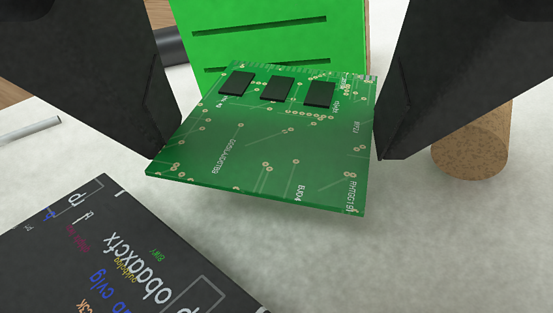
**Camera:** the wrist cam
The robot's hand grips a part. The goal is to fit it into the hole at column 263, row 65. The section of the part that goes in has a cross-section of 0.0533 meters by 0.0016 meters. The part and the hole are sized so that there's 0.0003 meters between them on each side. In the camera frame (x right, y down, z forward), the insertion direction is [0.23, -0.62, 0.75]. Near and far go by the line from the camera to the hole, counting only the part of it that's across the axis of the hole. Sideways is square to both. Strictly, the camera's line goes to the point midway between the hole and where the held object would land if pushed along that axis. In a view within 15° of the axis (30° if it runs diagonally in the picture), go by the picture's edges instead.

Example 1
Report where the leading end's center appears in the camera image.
(302, 69)

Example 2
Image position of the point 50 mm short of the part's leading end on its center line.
(263, 156)

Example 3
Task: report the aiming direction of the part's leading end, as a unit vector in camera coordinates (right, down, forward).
[0.25, -0.63, 0.73]

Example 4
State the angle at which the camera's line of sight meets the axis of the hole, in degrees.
29°

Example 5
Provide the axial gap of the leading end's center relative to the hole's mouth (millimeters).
10.1 mm

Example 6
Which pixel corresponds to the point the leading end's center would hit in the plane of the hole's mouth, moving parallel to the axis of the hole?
(306, 58)

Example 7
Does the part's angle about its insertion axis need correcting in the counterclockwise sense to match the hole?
Yes.

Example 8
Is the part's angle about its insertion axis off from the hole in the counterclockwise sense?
No.

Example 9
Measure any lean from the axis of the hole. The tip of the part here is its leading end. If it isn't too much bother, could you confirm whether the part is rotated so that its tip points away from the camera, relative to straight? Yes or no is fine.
No

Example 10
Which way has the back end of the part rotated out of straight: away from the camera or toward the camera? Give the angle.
Away from the camera, 2°

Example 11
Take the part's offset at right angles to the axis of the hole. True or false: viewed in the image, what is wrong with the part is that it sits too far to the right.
True

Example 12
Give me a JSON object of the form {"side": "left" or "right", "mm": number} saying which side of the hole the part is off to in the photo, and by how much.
{"side": "right", "mm": 13.6}

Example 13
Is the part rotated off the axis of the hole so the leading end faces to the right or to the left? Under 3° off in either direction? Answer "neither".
neither

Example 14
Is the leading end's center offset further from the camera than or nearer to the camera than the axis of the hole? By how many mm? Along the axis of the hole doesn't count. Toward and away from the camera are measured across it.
Nearer, 11.9 mm

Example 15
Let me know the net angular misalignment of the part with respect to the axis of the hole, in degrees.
2°
